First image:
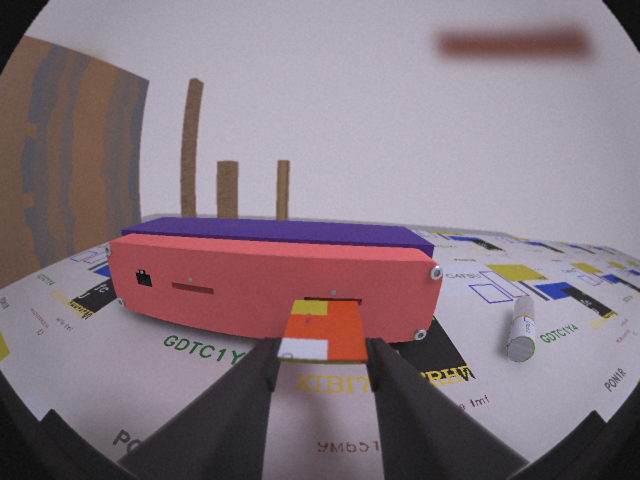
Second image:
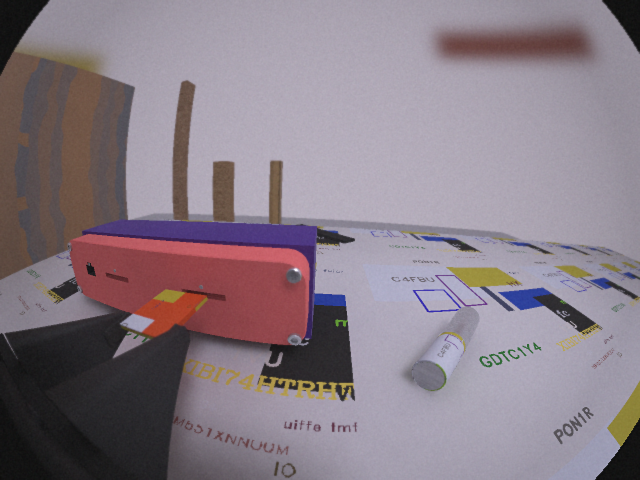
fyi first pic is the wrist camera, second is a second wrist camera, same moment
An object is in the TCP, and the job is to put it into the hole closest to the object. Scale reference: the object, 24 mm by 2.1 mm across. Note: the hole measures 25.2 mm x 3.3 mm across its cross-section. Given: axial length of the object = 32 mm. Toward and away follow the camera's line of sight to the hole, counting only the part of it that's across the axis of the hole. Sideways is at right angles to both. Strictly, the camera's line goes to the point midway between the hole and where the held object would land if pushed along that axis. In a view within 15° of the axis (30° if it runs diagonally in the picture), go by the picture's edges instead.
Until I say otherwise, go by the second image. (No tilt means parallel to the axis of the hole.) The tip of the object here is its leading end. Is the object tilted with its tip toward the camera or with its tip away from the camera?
It's tilted 1.7° with its tip toward the camera.
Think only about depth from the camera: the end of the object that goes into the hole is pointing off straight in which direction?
Toward the camera
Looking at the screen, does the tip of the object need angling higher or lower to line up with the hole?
Higher
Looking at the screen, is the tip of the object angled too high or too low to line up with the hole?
Too low
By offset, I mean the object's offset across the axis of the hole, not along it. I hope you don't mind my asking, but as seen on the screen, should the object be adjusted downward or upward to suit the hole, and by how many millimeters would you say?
Downward, 5.8 mm
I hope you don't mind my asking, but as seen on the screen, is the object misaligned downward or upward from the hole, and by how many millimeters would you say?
Upward, 5.8 mm
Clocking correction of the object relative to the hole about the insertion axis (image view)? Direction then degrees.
CW 2.4 deg
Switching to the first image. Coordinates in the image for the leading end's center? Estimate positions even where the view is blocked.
[326, 302]
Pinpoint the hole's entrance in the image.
[332, 301]
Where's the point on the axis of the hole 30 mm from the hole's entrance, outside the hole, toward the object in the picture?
[336, 347]
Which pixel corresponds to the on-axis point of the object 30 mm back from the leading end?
[322, 357]
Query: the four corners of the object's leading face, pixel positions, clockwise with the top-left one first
[295, 299], [357, 300], [357, 305], [295, 304]
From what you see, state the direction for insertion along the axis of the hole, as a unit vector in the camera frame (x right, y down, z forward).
[-0.01, -0.24, 0.97]
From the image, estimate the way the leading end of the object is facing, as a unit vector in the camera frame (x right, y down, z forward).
[0.03, -0.23, 0.97]
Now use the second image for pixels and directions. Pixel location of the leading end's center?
[185, 294]
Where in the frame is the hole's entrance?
[202, 295]
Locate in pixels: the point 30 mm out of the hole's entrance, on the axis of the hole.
[169, 330]
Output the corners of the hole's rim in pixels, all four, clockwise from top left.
[181, 288], [225, 295], [226, 301], [182, 294]
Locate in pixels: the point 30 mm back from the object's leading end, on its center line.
[143, 330]
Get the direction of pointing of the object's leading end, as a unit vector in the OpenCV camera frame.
[0.03, -0.23, 0.97]
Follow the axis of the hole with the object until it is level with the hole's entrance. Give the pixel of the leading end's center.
[195, 285]
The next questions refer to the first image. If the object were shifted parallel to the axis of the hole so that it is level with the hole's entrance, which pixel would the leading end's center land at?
[325, 291]
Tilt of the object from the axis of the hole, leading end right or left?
Right
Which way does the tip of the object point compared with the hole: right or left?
Right
